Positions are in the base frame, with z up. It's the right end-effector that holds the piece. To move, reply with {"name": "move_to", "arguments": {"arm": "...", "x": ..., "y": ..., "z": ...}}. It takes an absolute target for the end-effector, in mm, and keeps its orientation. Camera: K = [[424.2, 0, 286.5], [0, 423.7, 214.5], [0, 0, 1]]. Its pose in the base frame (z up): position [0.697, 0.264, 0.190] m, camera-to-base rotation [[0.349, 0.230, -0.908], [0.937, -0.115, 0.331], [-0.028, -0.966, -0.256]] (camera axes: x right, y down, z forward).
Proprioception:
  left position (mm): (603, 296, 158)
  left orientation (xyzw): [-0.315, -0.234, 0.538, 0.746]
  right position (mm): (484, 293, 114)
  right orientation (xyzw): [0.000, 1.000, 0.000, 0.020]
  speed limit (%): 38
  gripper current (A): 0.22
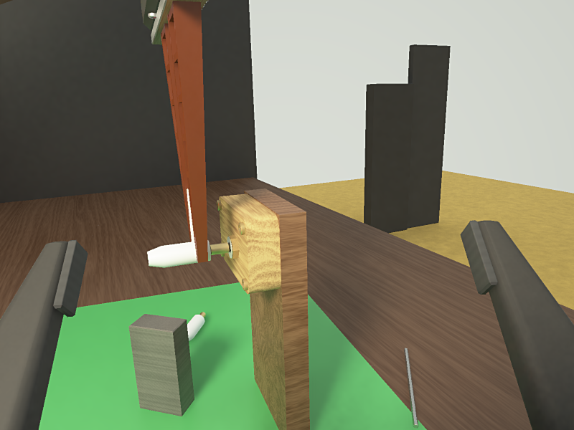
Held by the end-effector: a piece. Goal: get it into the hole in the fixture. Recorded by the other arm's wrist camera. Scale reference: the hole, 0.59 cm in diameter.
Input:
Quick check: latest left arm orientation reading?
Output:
[-0.315, -0.234, 0.538, 0.746]
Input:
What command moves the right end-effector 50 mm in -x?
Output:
{"name": "move_to", "arguments": {"arm": "right", "x": 434, "y": 293, "z": 114}}
